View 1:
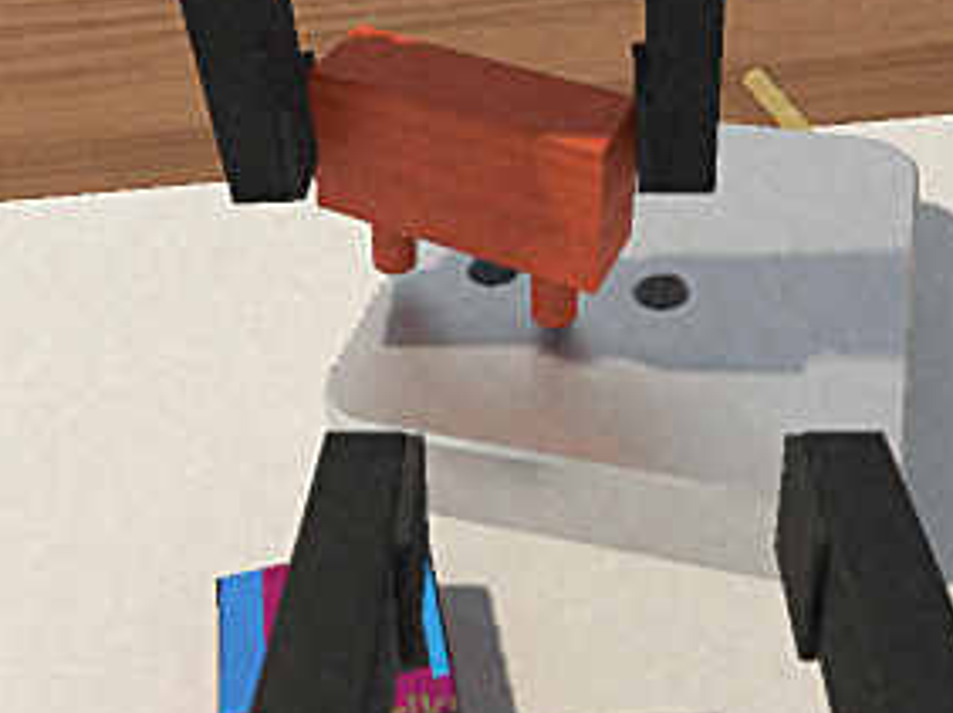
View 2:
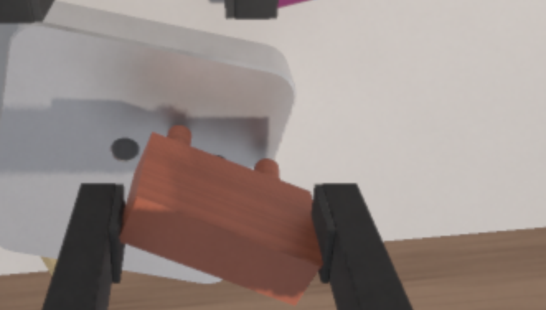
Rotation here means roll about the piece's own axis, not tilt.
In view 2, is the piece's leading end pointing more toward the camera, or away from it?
Away
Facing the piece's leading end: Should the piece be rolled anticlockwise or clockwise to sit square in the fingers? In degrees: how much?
Clockwise, 21.2°
